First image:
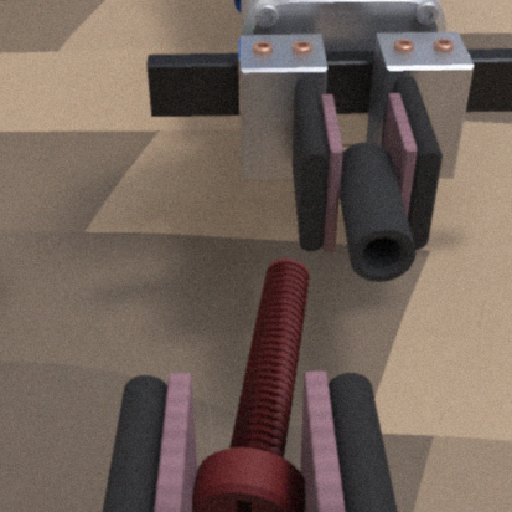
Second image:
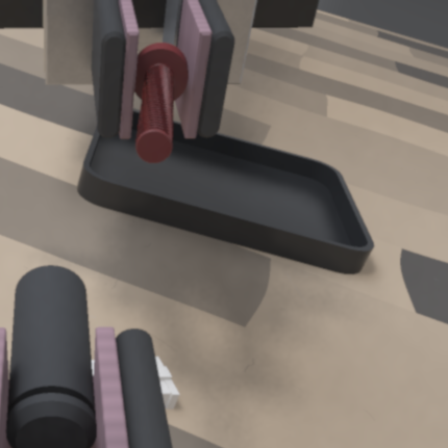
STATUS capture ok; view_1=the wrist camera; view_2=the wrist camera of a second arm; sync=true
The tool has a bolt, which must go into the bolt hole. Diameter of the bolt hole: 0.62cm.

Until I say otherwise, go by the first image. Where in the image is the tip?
(287, 275)

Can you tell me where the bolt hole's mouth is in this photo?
(382, 256)

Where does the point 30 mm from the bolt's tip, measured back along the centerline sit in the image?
(256, 453)

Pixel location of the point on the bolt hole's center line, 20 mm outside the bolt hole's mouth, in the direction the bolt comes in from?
(400, 341)

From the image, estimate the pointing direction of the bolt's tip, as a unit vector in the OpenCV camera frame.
[0.15, -0.66, 0.73]

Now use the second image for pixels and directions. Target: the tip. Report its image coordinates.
(153, 147)

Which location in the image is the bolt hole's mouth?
(50, 295)

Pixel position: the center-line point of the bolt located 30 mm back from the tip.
(158, 84)

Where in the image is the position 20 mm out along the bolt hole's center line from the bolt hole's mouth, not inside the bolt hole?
(50, 225)

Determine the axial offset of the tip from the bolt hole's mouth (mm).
21.5 mm

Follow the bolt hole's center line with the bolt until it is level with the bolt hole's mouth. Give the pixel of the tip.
(173, 213)

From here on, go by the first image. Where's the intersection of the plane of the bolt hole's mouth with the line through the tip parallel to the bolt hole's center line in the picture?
(281, 186)

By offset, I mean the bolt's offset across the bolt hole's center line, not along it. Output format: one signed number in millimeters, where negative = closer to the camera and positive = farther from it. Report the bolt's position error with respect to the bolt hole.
-16.4

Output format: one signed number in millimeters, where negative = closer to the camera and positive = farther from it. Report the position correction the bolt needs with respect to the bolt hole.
16.4

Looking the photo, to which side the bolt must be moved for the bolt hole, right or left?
Right

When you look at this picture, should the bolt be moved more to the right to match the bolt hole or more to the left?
right

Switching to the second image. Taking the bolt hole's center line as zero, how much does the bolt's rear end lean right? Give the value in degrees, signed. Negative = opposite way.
+9

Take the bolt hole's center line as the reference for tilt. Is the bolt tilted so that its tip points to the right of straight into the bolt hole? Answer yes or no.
no

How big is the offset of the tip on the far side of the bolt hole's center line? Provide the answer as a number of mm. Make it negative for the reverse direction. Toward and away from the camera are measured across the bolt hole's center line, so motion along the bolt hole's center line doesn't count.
-10.9
